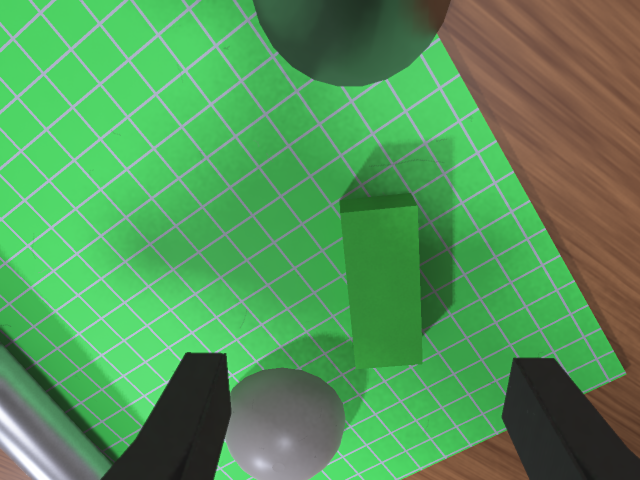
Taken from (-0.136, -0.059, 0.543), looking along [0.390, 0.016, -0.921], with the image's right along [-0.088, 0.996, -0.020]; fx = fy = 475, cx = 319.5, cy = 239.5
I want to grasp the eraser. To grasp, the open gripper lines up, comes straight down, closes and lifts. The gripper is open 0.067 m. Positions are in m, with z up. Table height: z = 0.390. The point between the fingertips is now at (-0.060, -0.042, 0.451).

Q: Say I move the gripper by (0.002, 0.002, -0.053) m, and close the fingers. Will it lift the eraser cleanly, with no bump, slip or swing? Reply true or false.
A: true
